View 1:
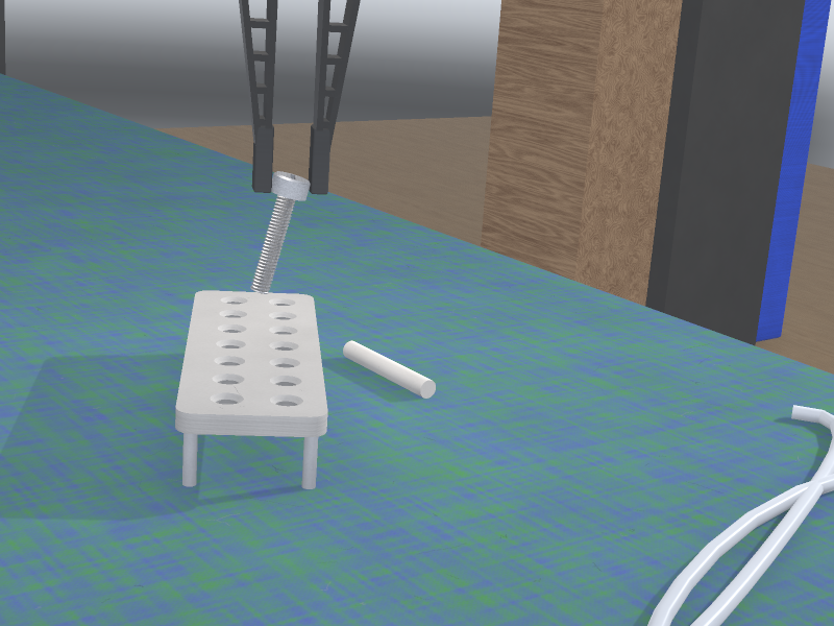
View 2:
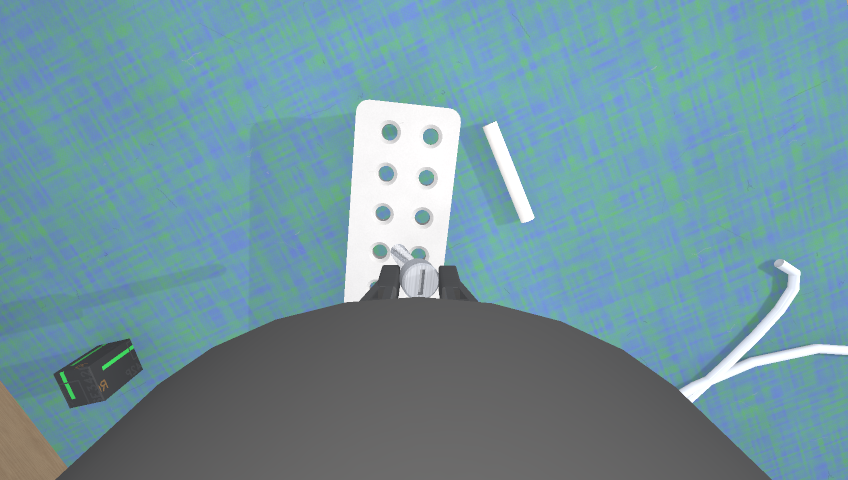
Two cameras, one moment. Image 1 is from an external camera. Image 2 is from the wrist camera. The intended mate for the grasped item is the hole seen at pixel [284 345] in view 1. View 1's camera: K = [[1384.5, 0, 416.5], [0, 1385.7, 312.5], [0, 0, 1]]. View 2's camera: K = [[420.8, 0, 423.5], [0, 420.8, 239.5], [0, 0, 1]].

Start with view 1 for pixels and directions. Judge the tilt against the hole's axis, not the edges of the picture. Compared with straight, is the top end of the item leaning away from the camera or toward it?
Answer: Away

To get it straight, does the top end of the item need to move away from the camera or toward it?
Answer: Toward

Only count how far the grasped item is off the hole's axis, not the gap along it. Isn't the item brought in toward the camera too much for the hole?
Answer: No

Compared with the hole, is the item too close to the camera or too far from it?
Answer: Too far
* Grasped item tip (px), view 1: (259, 290)
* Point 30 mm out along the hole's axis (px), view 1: (287, 274)
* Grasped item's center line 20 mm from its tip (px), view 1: (273, 244)
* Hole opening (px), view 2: (418, 256)
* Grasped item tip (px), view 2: (398, 251)
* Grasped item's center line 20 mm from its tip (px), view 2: (406, 262)
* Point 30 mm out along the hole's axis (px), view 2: (418, 273)
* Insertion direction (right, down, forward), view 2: [-0.01, -0.23, 0.97]
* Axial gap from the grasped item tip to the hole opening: 20.7 mm
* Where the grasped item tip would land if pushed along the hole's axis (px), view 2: (400, 241)
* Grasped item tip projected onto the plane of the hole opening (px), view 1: (257, 339)

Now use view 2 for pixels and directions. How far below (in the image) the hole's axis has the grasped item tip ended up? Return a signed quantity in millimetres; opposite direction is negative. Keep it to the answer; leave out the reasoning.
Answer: -8.5
